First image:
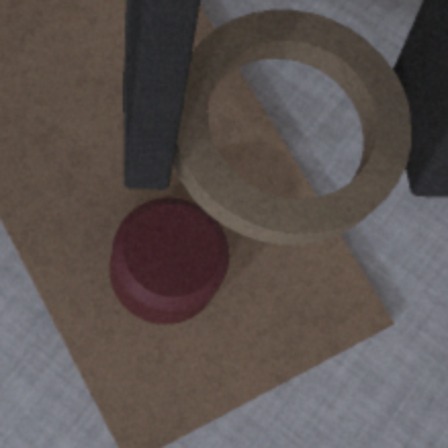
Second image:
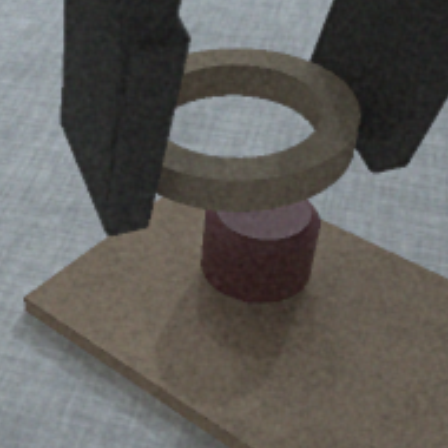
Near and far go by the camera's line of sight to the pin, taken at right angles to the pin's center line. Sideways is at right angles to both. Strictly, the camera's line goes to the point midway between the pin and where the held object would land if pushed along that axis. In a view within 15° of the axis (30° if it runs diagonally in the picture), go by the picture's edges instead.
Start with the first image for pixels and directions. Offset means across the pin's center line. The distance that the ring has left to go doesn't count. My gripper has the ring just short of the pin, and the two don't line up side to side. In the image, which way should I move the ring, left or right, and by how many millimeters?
Left, 8.2 mm
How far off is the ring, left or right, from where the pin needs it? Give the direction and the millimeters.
8.2 mm right
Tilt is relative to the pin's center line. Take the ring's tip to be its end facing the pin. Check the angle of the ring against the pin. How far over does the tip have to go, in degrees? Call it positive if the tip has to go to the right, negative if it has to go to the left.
+2.1°
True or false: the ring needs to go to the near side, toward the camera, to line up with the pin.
True
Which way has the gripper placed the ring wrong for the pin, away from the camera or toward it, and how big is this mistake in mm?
Away from the camera, 16.5 mm.
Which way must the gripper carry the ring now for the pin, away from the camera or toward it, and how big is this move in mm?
Toward the camera, 16.5 mm.
